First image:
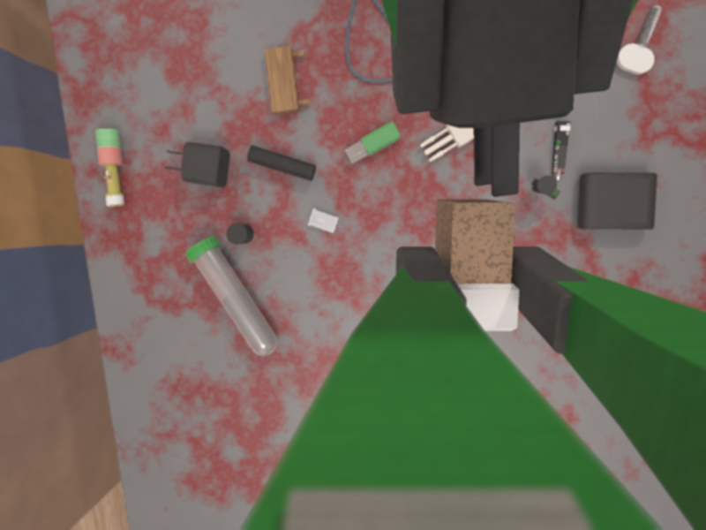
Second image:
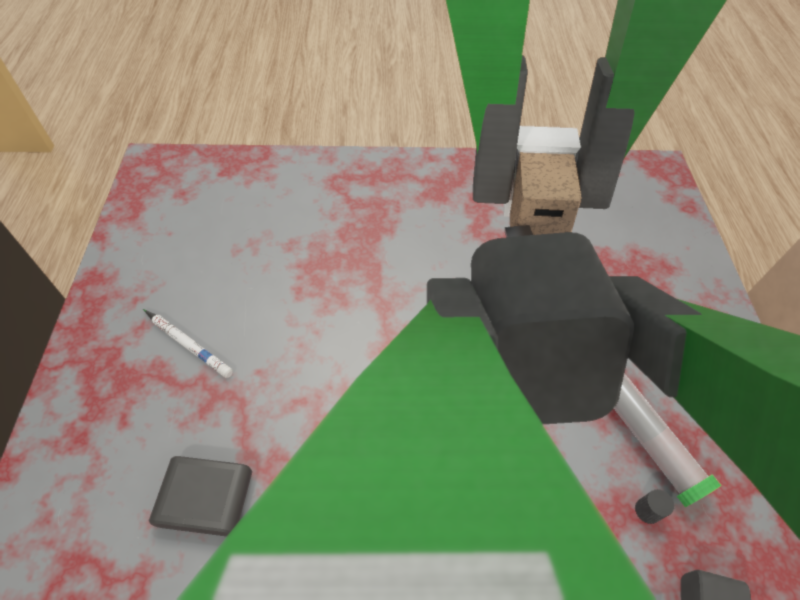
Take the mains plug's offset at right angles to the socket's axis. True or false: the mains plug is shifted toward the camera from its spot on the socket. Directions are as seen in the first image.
False

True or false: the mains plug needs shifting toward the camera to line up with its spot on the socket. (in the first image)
True

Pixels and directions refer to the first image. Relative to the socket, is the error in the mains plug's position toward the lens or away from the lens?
Away from the lens

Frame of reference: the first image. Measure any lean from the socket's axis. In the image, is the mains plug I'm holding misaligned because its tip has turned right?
Yes

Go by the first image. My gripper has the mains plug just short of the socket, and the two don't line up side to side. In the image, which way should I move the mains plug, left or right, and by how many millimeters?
Left, 5 mm

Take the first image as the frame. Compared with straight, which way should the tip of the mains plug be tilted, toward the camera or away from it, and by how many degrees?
Toward the camera, 13°

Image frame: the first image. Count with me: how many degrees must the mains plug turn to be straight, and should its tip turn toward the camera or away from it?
13 degrees, toward the camera.

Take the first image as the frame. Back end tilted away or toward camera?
toward
